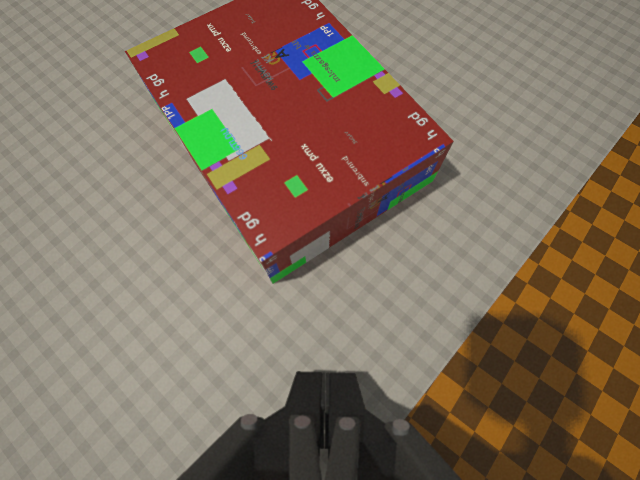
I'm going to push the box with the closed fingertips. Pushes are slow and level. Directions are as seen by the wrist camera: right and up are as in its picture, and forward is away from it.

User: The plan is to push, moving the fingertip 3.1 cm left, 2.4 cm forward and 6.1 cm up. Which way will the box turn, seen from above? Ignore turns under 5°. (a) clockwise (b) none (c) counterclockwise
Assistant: a

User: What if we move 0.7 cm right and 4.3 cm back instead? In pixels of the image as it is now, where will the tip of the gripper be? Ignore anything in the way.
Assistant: (356, 460)
